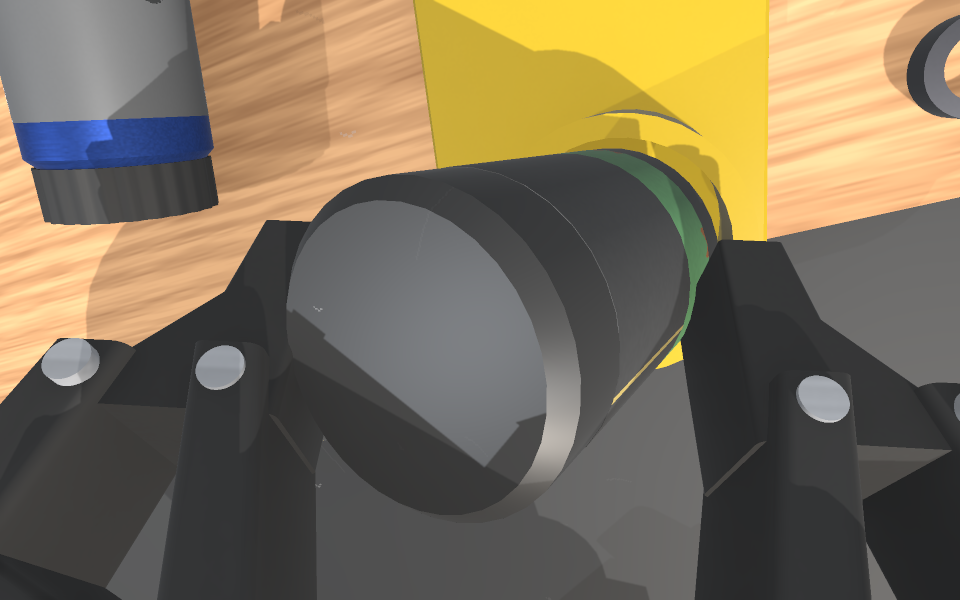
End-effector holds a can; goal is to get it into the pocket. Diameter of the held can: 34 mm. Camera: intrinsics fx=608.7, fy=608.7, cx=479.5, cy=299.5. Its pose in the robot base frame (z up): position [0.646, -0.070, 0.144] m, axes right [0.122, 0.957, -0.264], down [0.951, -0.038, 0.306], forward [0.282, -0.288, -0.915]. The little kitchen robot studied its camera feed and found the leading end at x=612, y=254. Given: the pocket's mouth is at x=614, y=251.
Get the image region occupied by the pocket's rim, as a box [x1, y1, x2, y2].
[507, 137, 732, 353]
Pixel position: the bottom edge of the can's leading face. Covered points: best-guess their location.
x=605, y=339
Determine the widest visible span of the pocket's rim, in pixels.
226 px
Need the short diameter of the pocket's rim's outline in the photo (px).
215 px
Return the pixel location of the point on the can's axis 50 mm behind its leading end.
x=429, y=349
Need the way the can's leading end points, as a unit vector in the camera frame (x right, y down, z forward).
[0.53, -0.25, 0.81]
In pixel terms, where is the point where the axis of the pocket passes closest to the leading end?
x=611, y=264
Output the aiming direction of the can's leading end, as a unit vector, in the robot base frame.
[0.06, 0.29, -0.96]
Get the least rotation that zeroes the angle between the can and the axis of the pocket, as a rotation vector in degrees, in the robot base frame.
[-17, 3, 0]
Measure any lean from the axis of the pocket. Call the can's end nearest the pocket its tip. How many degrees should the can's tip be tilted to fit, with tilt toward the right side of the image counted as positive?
-17°
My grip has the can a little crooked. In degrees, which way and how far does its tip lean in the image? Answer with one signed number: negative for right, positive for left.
-17°
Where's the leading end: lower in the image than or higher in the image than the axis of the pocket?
Higher
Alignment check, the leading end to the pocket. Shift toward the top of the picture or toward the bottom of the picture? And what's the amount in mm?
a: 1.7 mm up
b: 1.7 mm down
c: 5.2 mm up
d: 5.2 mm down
b
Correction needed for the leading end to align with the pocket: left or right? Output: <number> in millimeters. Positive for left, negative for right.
0.1
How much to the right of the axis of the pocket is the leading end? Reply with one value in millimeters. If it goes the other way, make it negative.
0.1
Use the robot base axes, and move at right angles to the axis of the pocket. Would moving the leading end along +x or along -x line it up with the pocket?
+x
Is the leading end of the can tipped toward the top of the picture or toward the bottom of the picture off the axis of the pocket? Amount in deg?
Down, 1°
